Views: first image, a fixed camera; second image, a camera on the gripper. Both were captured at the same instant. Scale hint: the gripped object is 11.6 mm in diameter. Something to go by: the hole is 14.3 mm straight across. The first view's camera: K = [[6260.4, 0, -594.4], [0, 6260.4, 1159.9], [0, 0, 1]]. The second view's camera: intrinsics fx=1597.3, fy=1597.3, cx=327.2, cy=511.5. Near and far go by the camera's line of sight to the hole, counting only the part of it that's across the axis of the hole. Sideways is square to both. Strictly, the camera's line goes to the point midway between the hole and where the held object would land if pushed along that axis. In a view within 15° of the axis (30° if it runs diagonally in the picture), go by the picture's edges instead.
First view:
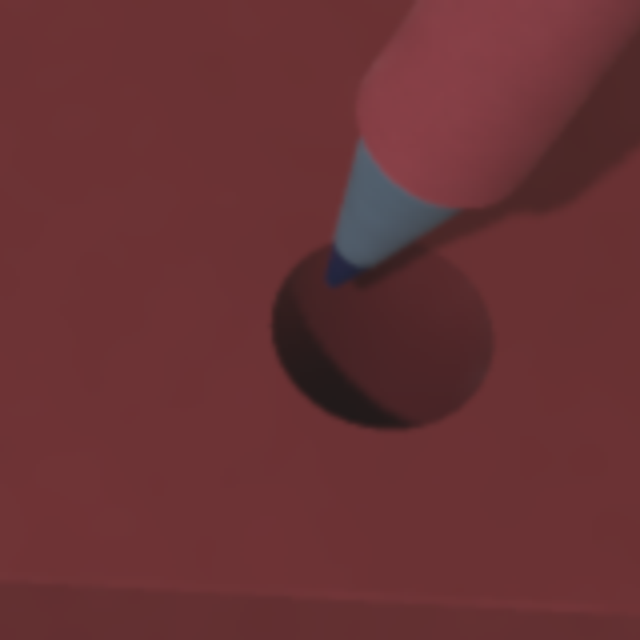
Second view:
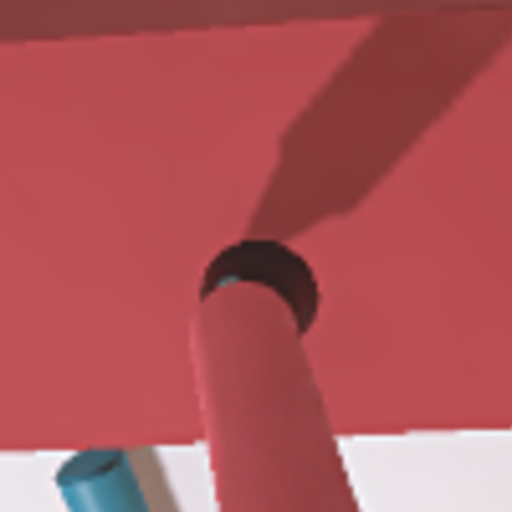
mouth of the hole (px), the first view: (382,332)
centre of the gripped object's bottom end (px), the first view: (333,280)
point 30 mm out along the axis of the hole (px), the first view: (478,73)
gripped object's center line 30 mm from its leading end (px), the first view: (519,26)
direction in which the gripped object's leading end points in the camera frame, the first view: [-0.23, 0.37, 0.90]
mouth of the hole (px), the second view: (259,296)
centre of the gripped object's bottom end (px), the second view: (228,278)
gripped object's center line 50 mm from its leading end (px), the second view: (273,453)
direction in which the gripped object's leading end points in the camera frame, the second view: [-0.14, -0.44, 0.89]
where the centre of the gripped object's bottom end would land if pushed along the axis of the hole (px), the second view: (229,275)
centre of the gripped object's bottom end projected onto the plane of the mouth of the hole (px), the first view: (329,290)

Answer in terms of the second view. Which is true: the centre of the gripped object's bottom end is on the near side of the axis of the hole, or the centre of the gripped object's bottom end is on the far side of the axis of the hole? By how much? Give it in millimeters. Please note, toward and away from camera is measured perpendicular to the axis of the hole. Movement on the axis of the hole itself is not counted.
near side, 1.5 mm

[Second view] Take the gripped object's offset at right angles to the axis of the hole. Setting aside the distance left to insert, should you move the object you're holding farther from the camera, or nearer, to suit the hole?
Farther

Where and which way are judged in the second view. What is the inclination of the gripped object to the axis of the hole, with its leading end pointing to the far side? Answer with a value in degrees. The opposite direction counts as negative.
4

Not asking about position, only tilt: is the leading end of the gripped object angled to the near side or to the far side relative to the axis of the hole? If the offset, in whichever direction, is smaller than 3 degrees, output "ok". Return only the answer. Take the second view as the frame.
far side

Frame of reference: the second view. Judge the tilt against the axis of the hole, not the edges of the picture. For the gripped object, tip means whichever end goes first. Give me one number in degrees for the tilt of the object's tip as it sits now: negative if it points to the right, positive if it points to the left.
+10°

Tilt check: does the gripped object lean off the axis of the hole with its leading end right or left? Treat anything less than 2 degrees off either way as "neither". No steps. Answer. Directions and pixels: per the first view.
left

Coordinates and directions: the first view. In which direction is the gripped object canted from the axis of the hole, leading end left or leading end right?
left
